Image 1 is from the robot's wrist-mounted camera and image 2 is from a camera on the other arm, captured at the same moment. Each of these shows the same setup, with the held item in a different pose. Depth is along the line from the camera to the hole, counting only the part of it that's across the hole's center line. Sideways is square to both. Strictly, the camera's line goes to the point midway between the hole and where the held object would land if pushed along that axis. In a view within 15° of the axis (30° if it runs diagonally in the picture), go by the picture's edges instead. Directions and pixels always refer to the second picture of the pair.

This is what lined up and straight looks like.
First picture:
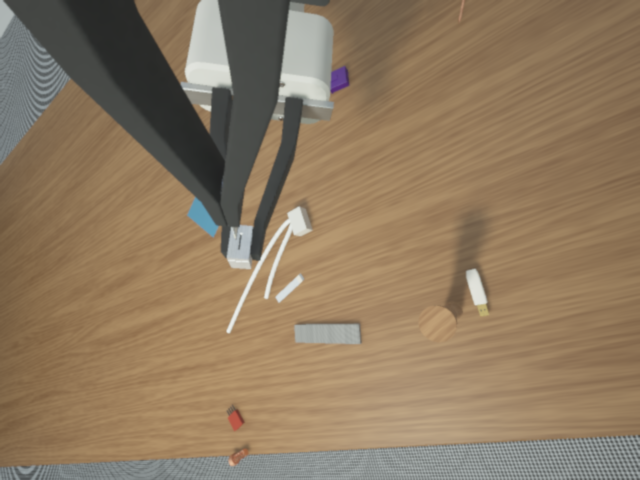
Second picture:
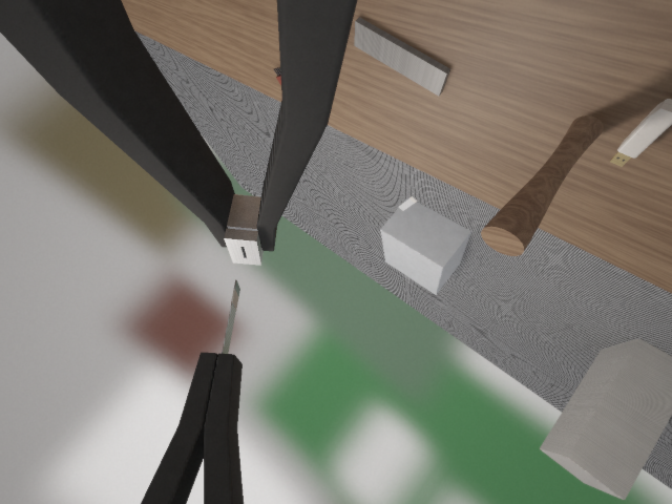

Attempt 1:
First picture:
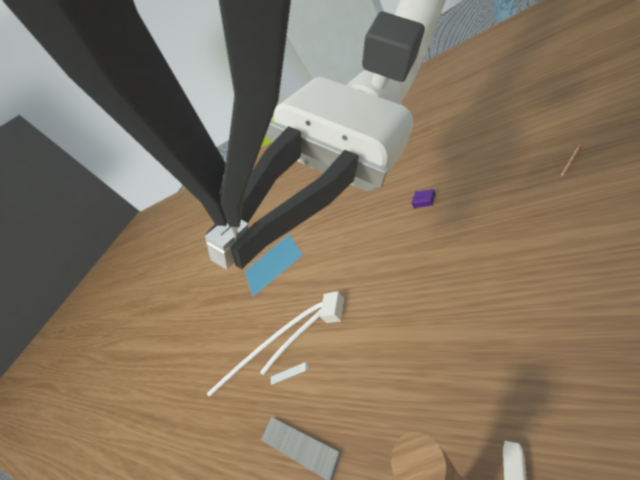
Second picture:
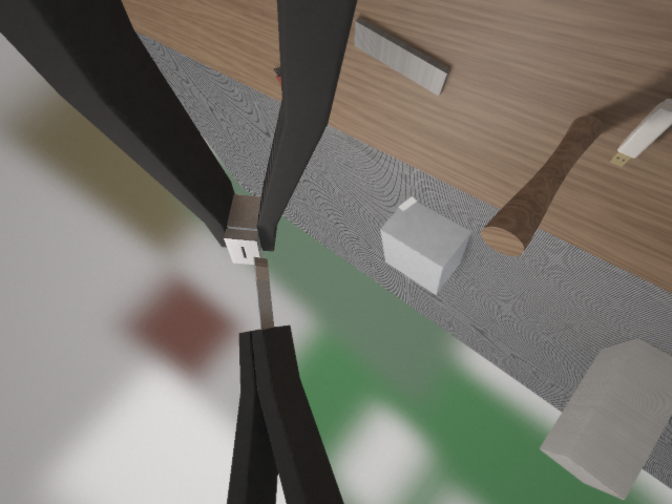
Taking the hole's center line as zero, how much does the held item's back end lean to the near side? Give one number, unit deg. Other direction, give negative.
-15

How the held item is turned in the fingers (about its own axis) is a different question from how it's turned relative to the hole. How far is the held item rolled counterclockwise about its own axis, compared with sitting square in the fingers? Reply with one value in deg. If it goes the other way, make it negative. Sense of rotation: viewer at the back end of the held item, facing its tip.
-2

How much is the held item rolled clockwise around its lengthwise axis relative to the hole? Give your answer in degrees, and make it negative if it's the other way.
-29

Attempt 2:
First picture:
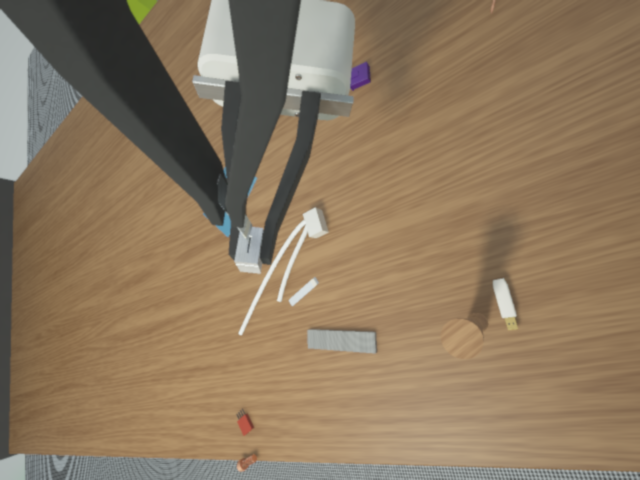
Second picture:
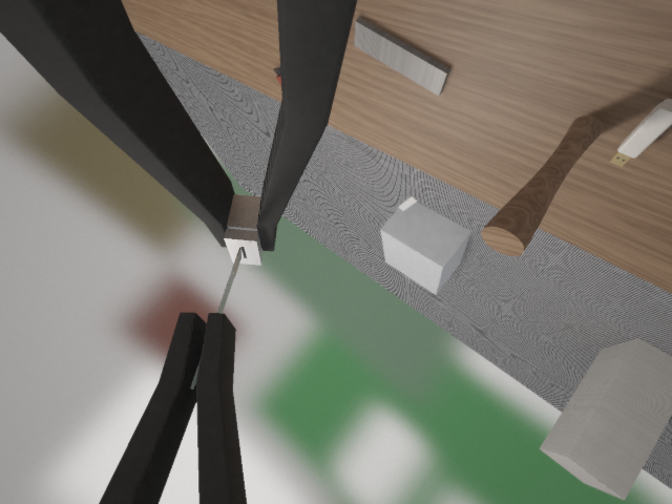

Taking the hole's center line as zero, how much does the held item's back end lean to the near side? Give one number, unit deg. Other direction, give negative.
-3

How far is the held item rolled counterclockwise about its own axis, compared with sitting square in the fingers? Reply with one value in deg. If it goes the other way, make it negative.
-9

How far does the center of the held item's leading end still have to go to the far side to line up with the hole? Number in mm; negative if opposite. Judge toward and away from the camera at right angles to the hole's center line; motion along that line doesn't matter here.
6.1

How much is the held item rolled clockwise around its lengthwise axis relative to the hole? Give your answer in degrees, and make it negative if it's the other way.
7

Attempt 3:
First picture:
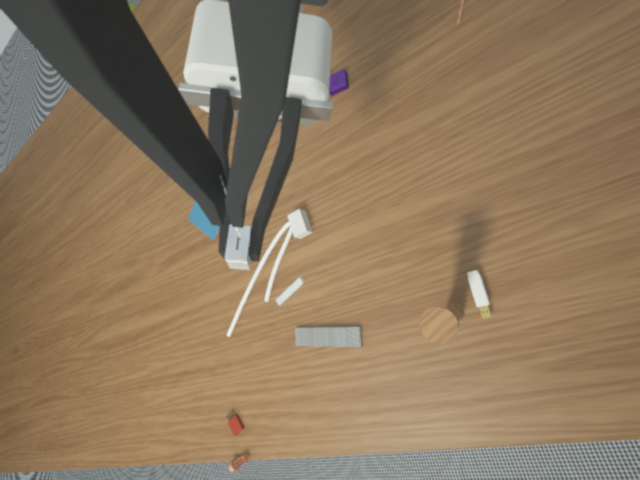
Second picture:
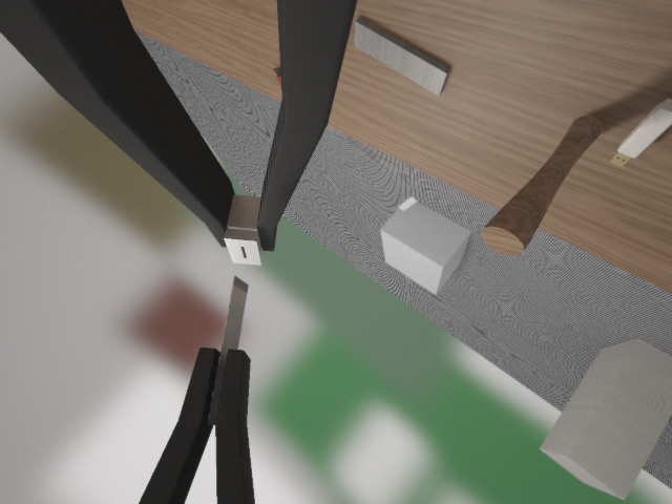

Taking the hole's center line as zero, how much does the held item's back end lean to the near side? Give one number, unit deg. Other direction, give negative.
-1

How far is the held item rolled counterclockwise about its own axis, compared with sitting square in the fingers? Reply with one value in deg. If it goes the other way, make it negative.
25

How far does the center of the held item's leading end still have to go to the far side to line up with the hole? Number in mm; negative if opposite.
0.9

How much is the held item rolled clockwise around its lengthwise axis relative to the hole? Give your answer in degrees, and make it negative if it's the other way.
-25

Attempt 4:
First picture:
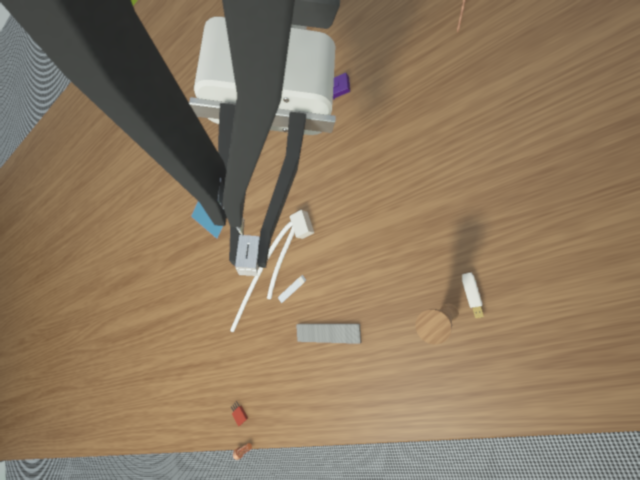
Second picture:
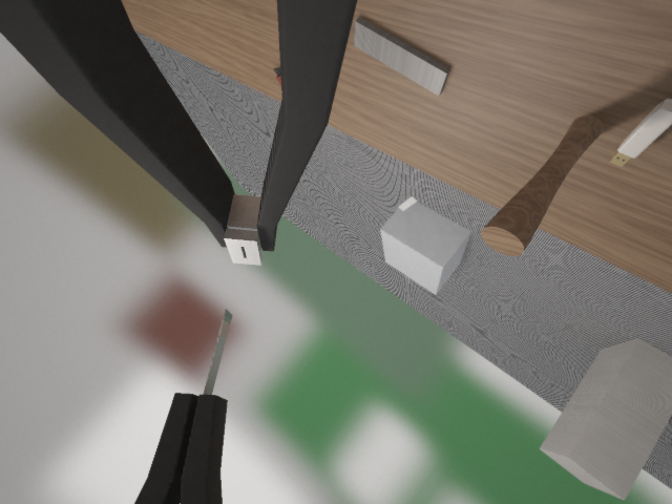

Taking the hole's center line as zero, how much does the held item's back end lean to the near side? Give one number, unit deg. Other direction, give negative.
-6

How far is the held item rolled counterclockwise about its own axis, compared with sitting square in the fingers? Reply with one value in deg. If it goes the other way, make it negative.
2

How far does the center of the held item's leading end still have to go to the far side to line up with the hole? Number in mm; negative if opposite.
4.9

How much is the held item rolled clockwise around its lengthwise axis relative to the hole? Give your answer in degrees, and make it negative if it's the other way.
-2

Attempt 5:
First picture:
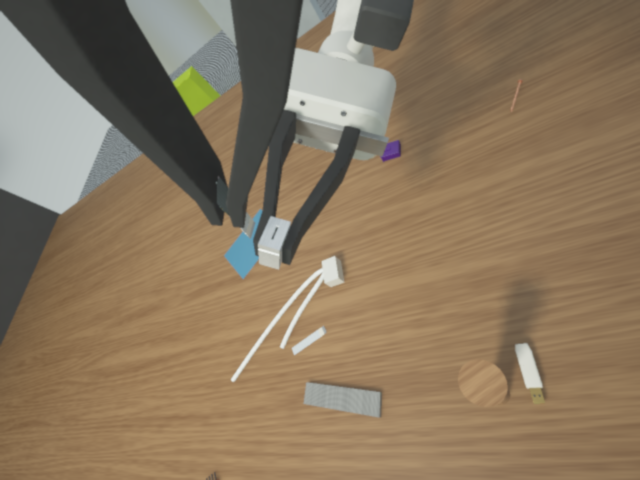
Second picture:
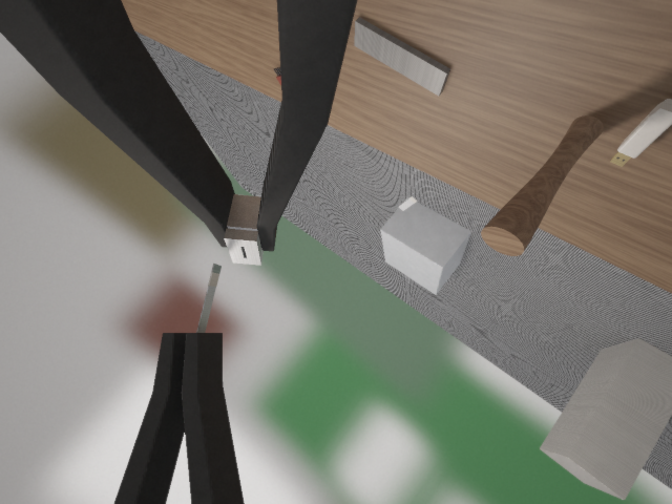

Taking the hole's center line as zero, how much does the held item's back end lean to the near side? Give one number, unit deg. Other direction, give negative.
-22

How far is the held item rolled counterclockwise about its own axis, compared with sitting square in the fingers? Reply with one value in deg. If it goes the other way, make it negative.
-10

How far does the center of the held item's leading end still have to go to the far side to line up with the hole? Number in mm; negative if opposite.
-8.8

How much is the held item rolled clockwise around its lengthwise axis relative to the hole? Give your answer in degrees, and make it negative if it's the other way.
-2
